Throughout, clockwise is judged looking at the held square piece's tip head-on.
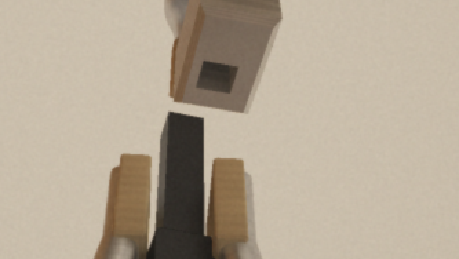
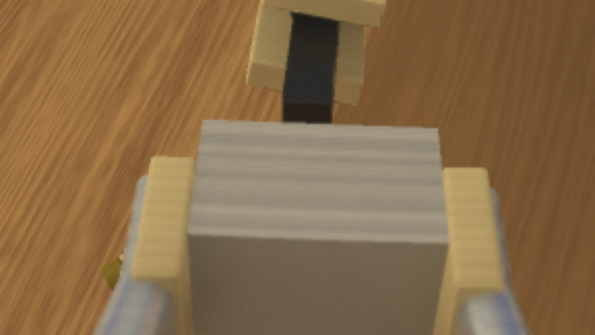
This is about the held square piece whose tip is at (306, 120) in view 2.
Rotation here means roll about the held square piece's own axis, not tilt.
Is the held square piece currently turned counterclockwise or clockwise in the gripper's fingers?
Counterclockwise
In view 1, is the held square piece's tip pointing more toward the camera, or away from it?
Away
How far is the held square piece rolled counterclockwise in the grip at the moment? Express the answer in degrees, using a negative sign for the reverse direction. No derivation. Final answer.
12
